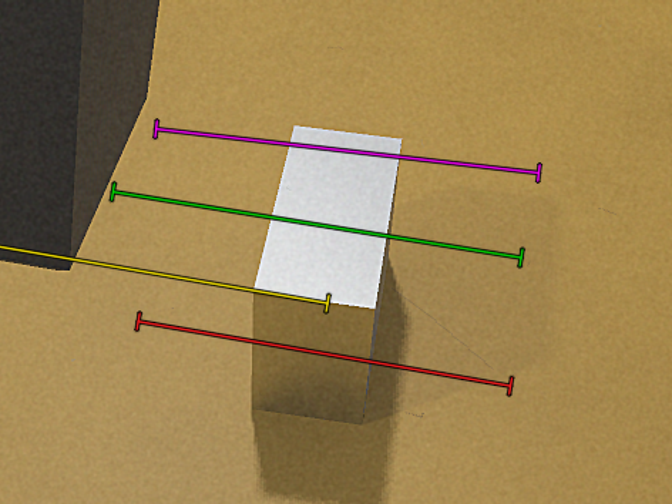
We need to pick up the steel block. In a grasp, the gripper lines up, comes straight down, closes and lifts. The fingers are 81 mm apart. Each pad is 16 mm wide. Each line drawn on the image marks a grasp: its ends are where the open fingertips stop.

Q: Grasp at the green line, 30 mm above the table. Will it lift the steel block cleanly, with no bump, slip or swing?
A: Yes
